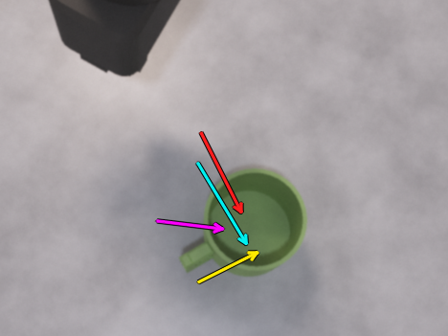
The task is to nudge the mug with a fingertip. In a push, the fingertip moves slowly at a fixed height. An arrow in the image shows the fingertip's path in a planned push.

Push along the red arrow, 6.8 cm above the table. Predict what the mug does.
It slides along with almost no turn.
